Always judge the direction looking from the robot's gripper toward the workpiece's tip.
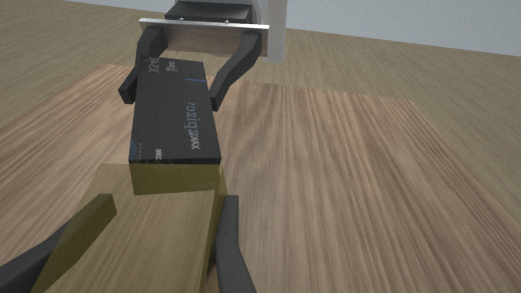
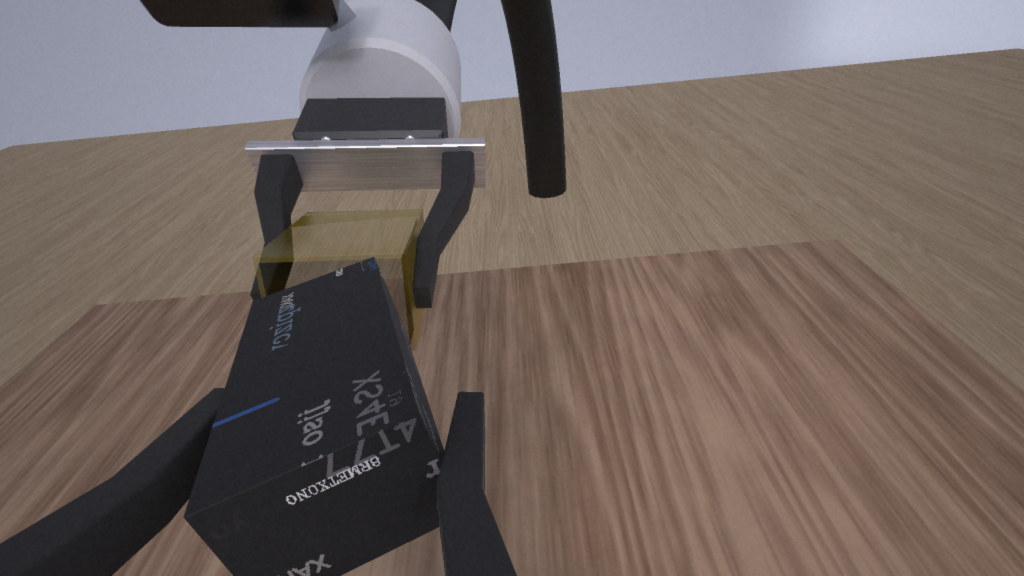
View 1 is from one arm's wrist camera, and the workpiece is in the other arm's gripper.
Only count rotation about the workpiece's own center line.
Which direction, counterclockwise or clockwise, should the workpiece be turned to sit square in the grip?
clockwise
